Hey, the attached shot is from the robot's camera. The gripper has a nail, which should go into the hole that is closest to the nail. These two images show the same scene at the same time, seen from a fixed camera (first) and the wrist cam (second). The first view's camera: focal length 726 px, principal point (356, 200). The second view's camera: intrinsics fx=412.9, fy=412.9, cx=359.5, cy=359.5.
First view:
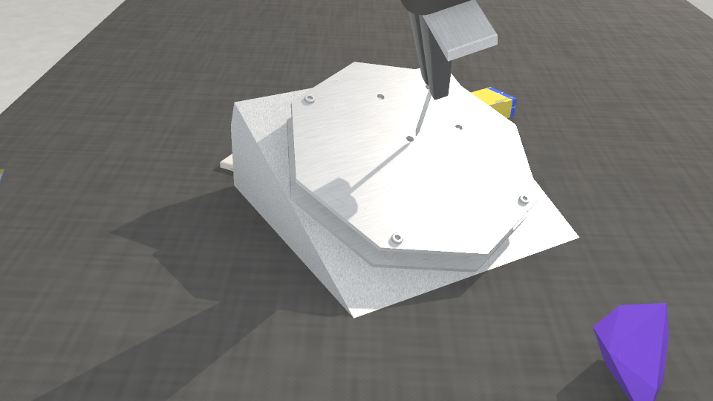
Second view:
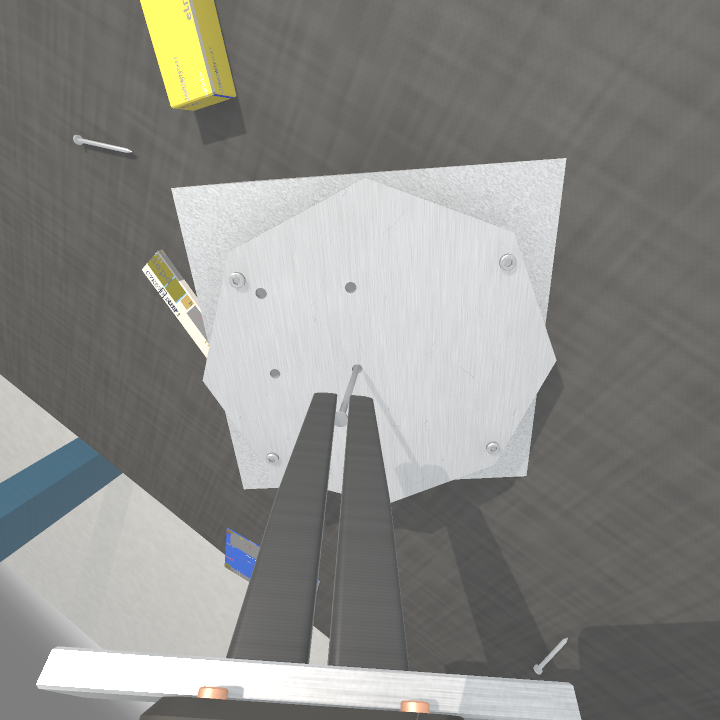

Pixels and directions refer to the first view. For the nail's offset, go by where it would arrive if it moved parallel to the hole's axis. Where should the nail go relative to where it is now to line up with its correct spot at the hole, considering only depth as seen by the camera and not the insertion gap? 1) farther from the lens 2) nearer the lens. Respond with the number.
2
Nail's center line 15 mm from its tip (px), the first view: (423, 113)

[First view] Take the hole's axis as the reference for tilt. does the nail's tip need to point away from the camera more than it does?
yes
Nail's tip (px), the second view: (358, 364)
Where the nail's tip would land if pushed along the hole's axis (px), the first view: (414, 138)
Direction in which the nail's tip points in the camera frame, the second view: [0.13, -0.40, 0.91]
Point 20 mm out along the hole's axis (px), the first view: (421, 111)

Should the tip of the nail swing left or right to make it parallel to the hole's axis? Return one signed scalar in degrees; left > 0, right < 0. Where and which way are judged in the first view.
4
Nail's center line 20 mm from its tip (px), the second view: (350, 389)
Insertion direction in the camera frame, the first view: [-0.23, 0.62, 0.75]
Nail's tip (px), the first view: (415, 136)
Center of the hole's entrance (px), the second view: (357, 369)
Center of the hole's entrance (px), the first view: (410, 138)
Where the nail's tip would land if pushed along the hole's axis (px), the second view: (358, 362)

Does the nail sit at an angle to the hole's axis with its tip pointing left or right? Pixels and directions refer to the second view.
Right
